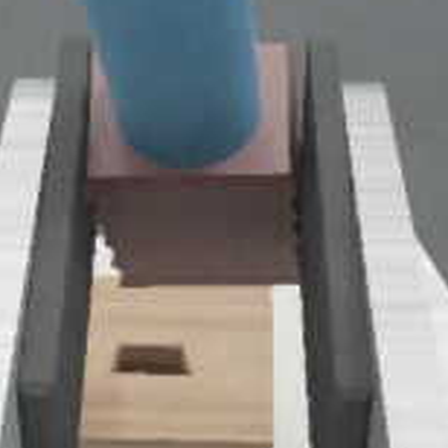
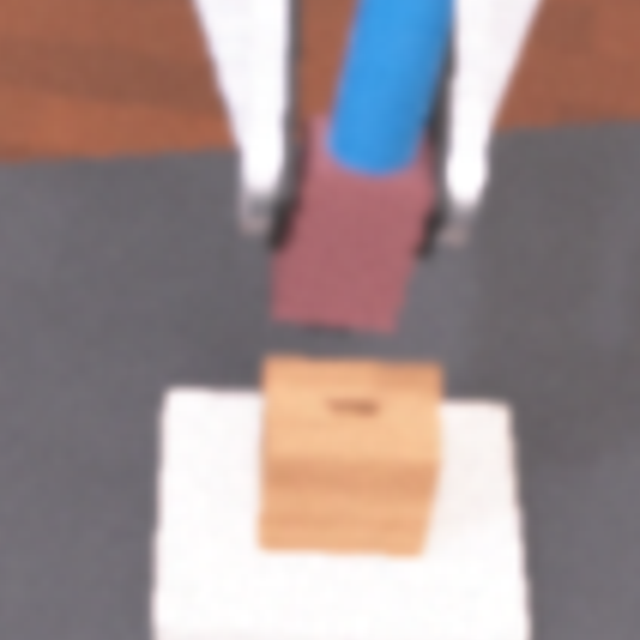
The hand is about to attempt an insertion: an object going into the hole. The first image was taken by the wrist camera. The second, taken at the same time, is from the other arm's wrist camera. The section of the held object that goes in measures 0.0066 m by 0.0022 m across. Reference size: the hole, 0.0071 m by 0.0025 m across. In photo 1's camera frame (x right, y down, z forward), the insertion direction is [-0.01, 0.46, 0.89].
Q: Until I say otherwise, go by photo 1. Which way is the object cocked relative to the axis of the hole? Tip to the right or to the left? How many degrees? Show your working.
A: Tip at (214, 245)
30 mm back along its center line: (183, 80)
If it were straight, that would be at (230, 62)
The difference has a component of 47.2 px to the left
At about 16.4 px/mm, that's 47.2 / 16.4 = 2.9 mm
Its rear end leans asin(2.9 / 30) = 6° that way, so its tip points to the right
Answer: Right, 6 degrees
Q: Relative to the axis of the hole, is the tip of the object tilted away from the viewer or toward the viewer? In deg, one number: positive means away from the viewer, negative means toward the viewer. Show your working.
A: If it were straight, the object would be seen about 22° from end-on
It's seen about 20° from end-on
Its rear end leans 22 - 20 = 2° toward the viewer, so its tip points away from the viewer
Answer: 2
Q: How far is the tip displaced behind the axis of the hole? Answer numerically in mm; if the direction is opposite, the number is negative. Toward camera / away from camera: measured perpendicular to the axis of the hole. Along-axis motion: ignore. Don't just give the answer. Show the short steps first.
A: Photo 1: tip at (214, 245), hole at (150, 359)
Photo 2: tip at (325, 325), hole at (354, 405)
Let g be the gap along the axis, d the offset away from photo 1's camera, and s the offset to the right in photo 1
s ≈ 4.9 mm
In photo 1 it looks 8.7 mm out along the axis: 0.3 g + 0.95 d - 0.06 s = 8.7
In photo 2 it looks 8.5 mm out along the axis: 0.67 g - 0.74 d - 0.08 s = 8.5
Solving: g = 17.6 mm, d = 3.9 mm
Answer: 3.9
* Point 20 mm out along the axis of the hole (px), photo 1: (149, 278)
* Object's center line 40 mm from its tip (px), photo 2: (399, 36)
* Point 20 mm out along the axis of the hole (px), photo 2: (371, 288)
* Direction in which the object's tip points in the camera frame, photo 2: [-0.07, 0.65, 0.75]
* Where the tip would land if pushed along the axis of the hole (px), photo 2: (312, 427)
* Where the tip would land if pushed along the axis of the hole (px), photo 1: (208, 319)
